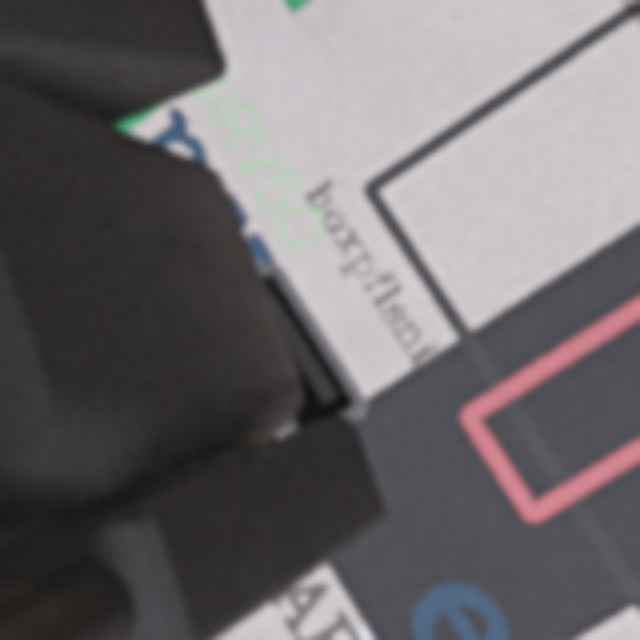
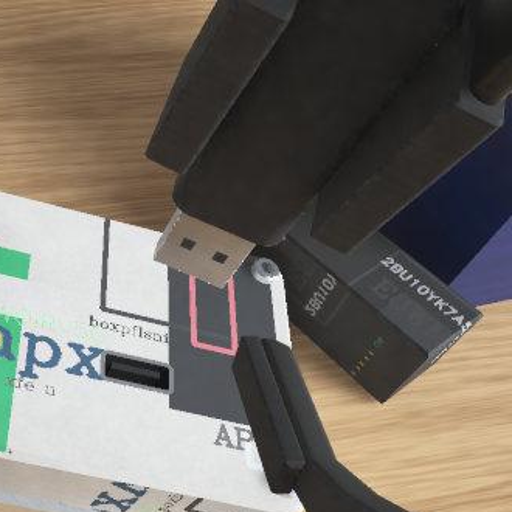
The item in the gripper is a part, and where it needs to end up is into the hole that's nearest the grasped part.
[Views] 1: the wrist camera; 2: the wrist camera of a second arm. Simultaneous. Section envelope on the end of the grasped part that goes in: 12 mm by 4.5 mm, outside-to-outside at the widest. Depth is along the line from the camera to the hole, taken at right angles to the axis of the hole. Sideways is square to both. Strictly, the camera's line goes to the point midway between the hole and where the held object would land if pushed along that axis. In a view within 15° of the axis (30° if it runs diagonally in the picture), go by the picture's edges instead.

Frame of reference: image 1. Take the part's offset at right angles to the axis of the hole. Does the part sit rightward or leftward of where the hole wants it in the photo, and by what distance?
Rightward, 3 mm
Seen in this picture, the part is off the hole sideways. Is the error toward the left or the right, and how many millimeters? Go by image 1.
Toward the right, 3 mm
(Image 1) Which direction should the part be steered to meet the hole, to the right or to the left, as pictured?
It should be steered to the left.
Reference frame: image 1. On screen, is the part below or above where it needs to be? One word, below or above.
above
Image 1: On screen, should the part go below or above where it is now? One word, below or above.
below
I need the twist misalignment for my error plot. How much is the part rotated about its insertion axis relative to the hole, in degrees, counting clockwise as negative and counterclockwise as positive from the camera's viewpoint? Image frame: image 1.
-12°
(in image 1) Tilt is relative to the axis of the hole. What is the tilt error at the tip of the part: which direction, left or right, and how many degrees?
Left, 3°
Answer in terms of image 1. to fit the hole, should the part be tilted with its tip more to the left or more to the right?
right
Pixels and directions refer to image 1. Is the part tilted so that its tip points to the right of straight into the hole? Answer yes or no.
no
